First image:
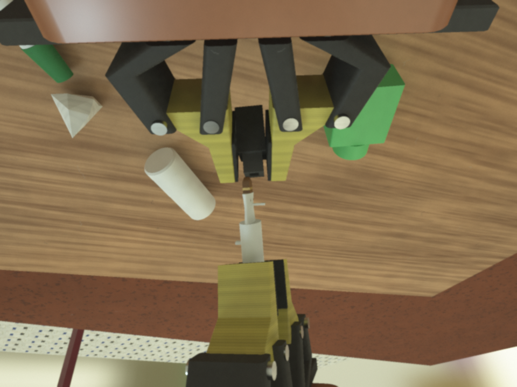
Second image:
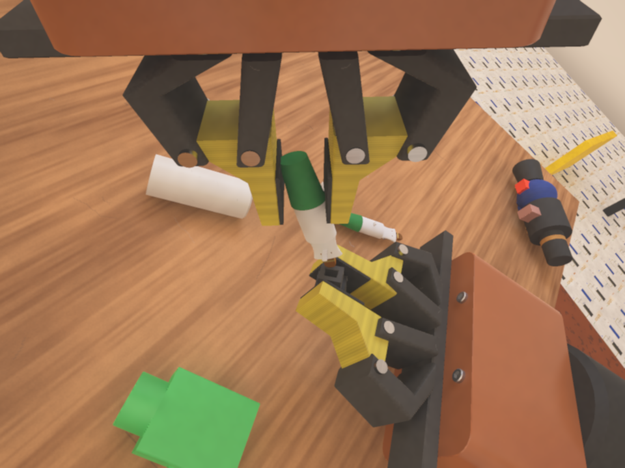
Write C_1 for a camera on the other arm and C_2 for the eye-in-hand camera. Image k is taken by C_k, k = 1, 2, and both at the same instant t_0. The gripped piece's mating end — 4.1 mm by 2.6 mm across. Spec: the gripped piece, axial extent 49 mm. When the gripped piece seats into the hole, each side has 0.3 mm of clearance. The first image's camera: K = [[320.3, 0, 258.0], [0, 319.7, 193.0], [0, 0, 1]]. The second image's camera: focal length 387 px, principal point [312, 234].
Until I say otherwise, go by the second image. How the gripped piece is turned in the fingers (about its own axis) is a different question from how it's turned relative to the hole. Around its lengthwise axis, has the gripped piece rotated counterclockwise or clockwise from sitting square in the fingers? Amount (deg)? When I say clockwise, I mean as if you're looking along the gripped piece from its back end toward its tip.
5° clockwise

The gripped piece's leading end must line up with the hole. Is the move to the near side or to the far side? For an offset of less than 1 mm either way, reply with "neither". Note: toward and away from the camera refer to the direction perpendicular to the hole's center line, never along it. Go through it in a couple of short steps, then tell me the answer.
The second image: tip at [331, 265], hole at [331, 272]
The first image: tip at [246, 176], hole at [254, 174]
Let g be the gap along the axis, d the offset away from the second image's camera, and s the offset to the right in the second image
s ≈ 0.0 mm
In the second image it looks 2.6 mm out along the axis: 0.58 g + 0.82 d = 2.6
In the first image it looks 0.6 mm out along the axis: 0.97 g + 0.05 d - 0.24 s = 0.6
Solving: g = 0.5 mm, d = 2.8 mm
=> near side

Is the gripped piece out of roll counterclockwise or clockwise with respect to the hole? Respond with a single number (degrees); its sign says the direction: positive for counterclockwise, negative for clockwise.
+11

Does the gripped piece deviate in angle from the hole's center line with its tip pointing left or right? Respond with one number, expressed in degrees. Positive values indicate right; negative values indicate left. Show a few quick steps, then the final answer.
Tip at [331, 265]
30 mm back along its center line: [310, 206]
If it were straight, that would be at [334, 208]
The difference has a component of 24.7 px left
At about 3.17 px/mm, that's 24.7 / 3.17 = 7.8 mm
Its back end leans asin(7.8 / 30) = 15° that way, so its tip points right
=> +15

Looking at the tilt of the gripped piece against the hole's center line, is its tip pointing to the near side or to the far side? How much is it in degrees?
3° to the near side
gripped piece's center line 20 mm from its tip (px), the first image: [251, 231]
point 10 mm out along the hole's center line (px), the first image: [256, 202]
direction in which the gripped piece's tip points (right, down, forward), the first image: [-0.08, -0.99, -0.08]
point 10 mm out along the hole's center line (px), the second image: [332, 256]
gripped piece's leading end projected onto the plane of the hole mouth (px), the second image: [331, 266]
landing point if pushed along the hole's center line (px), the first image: [246, 175]

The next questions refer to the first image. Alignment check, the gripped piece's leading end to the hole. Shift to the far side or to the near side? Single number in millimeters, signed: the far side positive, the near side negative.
-0.6
